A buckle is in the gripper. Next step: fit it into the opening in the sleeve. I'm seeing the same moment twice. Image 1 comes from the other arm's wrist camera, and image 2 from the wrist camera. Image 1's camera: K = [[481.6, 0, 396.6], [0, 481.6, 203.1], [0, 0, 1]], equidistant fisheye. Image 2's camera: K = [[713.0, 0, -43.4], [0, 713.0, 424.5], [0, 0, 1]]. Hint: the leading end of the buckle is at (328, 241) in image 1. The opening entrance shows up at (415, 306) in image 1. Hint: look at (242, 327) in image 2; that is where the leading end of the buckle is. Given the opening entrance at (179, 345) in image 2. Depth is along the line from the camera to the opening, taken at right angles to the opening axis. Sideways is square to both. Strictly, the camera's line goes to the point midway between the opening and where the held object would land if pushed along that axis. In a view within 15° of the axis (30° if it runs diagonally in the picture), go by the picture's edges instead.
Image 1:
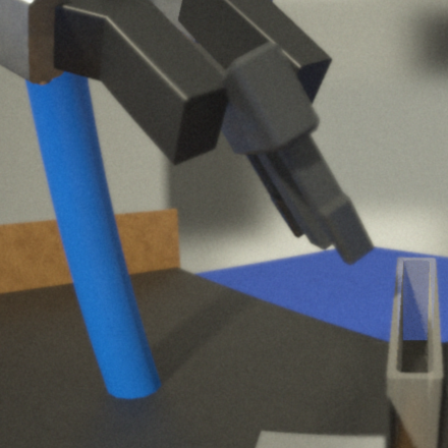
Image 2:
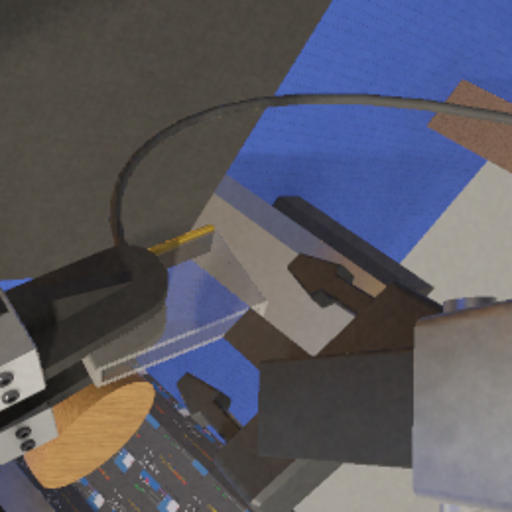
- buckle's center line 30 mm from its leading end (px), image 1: (248, 104)
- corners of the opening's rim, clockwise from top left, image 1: (403, 260), (429, 260), (433, 373), (395, 372)
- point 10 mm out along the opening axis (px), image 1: (416, 260)
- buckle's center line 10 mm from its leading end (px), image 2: (270, 350)
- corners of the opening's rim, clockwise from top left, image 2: (101, 370), (261, 306), (256, 321), (101, 383)
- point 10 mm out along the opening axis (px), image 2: (201, 380)
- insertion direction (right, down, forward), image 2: [-0.32, -0.82, 0.47]
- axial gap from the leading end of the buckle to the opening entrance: 10.3 mm
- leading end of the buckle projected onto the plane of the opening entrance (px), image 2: (216, 289)
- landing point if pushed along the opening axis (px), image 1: (331, 287)
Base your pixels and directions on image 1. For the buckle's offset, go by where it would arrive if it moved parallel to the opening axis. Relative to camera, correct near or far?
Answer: Near
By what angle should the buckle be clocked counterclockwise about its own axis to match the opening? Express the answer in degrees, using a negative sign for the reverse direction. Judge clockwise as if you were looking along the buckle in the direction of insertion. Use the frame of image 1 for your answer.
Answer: -34
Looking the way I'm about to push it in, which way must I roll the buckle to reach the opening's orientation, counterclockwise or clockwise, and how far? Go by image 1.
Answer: Clockwise, 34°.
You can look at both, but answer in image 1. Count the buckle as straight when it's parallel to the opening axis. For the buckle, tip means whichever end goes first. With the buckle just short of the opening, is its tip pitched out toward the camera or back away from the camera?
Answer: Out toward the camera
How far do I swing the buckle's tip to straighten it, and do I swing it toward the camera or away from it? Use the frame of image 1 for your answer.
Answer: 2°, away from the camera
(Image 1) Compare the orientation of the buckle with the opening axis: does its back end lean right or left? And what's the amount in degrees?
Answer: left, 26°
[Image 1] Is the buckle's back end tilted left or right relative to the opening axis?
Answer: left
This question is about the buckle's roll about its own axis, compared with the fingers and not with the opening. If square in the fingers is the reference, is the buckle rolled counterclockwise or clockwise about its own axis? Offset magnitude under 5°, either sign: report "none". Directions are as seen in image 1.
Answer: clockwise
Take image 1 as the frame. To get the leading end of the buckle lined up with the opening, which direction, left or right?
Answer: right
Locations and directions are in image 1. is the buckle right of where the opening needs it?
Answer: no
